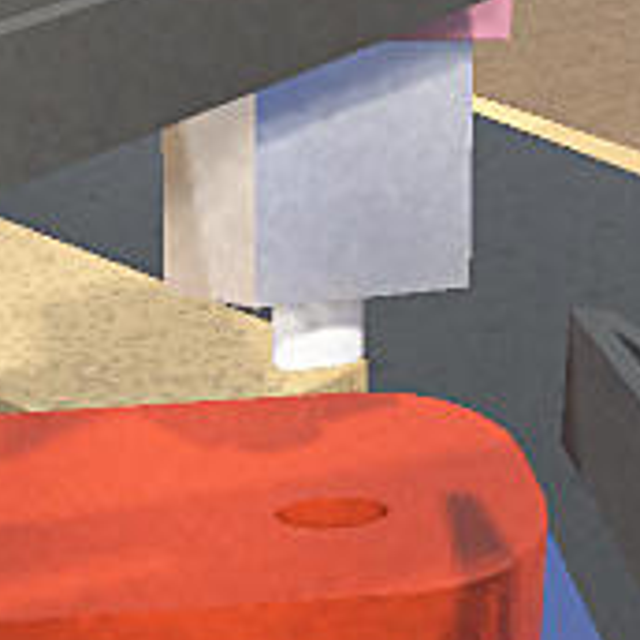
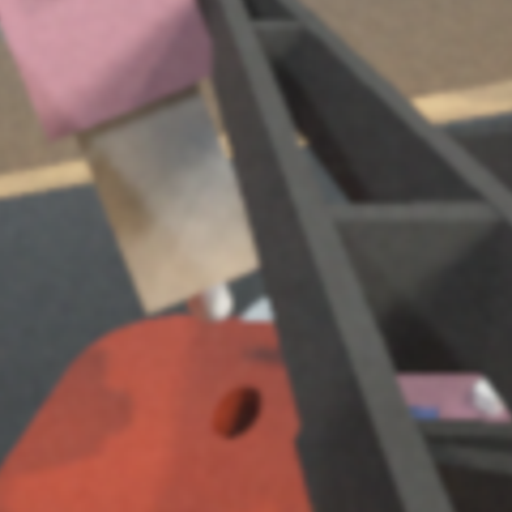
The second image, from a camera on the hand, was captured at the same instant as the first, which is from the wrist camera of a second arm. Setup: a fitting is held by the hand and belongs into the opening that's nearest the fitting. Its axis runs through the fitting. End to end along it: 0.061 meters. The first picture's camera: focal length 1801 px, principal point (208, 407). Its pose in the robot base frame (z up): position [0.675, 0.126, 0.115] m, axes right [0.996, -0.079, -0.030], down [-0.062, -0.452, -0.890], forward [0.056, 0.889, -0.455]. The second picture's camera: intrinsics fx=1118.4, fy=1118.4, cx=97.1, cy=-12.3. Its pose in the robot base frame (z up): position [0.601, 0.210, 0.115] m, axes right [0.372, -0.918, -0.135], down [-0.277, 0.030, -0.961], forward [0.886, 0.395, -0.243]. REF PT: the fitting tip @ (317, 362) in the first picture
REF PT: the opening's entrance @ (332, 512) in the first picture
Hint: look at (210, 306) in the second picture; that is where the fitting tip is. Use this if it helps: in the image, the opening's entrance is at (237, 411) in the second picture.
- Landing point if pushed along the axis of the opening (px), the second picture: (224, 415)
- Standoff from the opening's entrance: 12 mm
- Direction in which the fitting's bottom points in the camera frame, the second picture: [0.37, 0.92, 0.09]
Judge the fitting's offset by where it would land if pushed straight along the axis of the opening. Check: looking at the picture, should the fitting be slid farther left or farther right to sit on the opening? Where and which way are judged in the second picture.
Farther right
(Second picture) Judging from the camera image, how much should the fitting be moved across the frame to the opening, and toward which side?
1 mm toward the right
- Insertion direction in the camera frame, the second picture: [0.14, 0.96, 0.24]
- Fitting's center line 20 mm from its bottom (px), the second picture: (132, 112)
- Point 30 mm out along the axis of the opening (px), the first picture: (333, 125)
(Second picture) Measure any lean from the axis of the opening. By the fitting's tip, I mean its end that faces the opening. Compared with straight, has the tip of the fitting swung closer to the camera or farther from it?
closer
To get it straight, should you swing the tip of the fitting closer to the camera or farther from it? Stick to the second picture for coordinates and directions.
farther
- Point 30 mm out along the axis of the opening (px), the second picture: (203, 125)
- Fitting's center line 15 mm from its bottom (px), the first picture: (317, 151)
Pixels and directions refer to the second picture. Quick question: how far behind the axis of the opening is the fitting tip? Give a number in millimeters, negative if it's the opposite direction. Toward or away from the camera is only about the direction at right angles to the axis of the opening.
-1
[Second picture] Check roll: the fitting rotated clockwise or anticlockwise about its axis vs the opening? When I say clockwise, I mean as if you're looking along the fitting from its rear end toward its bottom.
Anticlockwise
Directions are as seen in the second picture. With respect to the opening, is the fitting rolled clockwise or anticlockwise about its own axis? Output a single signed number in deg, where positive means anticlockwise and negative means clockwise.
29.5
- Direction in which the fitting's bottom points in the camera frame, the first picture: [0.01, 0.98, 0.19]
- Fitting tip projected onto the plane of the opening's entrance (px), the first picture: (317, 506)
